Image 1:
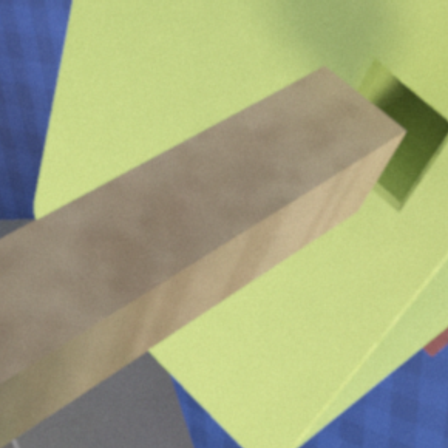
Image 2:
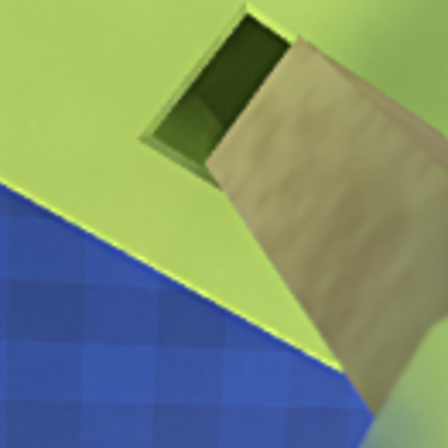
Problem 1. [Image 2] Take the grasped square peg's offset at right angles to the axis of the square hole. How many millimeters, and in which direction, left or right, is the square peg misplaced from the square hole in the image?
1.9 mm, right
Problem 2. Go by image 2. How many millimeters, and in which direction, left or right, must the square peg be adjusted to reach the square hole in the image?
1.9 mm, left
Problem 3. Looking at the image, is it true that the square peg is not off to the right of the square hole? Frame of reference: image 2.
No
